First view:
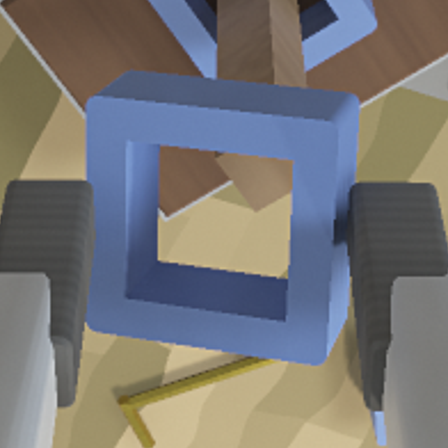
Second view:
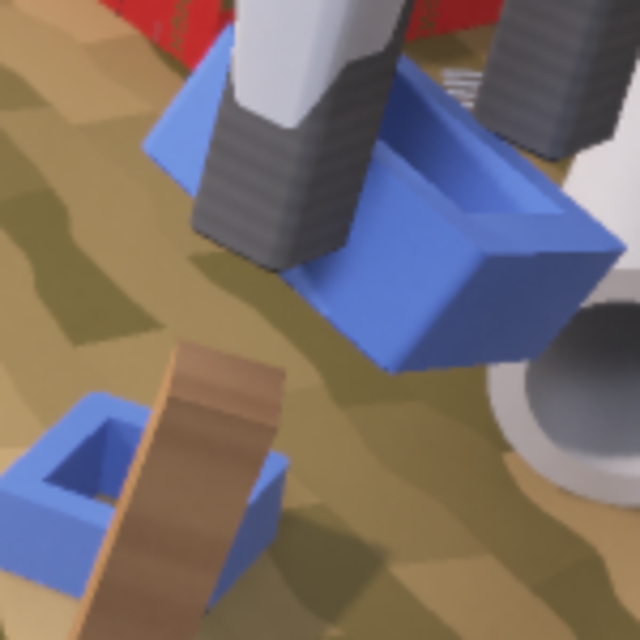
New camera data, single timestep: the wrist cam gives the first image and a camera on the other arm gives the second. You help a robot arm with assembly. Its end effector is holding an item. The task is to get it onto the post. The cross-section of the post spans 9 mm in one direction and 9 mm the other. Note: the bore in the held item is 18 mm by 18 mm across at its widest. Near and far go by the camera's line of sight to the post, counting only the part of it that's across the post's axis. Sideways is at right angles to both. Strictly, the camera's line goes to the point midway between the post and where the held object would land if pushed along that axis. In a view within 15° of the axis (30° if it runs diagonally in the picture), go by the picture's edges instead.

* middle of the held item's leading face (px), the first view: [235, 196]
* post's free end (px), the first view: [266, 168]
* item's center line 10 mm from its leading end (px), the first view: [210, 226]
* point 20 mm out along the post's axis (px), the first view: [270, 253]
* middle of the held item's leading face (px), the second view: [340, 255]
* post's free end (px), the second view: [227, 382]
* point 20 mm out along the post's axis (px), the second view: [310, 169]
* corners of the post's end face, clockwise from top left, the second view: [178, 338], [285, 370], [278, 427], [168, 394]
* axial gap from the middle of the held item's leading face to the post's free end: 12.9 mm
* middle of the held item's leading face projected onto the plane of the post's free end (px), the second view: [287, 390]
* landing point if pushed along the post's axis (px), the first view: [234, 144]

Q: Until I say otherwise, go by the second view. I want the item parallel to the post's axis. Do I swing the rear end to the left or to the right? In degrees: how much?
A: left, 15°

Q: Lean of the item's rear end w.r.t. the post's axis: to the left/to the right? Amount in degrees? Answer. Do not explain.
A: right, 15°

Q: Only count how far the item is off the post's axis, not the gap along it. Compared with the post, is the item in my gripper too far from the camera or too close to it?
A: It's too far from the camera.

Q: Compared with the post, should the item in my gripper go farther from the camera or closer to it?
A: It should go closer to the camera.

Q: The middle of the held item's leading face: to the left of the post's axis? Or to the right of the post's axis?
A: right

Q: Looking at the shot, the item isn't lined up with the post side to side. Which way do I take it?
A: Left

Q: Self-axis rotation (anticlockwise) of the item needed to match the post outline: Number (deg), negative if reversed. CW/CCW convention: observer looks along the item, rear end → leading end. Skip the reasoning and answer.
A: 34

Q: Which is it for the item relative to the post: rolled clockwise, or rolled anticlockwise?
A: clockwise

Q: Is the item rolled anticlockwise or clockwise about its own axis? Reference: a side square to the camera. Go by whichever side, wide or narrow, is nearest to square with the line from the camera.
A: clockwise

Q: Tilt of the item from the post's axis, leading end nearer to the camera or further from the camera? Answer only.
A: nearer
